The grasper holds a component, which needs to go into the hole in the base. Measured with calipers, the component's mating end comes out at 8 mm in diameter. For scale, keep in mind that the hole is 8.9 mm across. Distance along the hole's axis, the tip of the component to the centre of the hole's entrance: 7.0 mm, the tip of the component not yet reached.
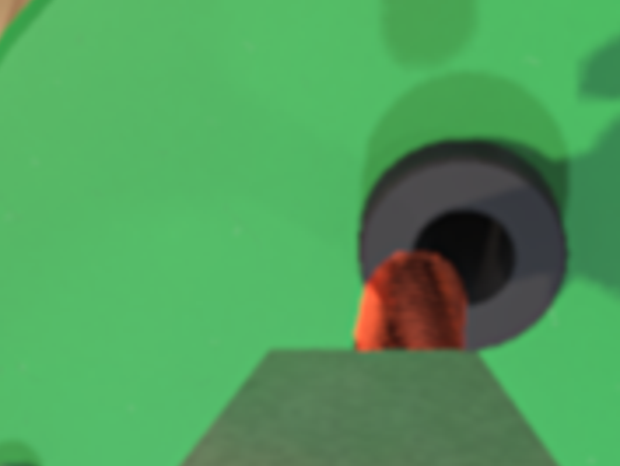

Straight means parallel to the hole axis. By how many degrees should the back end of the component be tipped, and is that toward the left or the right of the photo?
4.0°, toward the right.

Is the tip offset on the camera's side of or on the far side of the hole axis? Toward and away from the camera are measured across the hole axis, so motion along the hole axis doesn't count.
Camera's side

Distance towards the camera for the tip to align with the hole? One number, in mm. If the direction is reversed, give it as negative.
-0.6

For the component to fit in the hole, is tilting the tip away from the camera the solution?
No

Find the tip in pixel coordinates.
[415, 299]

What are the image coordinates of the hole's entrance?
[463, 258]

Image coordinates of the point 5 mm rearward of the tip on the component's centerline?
[411, 328]

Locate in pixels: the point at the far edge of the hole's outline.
[466, 307]

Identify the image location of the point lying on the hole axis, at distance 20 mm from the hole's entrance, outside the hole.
[480, 405]

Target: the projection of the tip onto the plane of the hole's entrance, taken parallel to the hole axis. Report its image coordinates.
[413, 254]
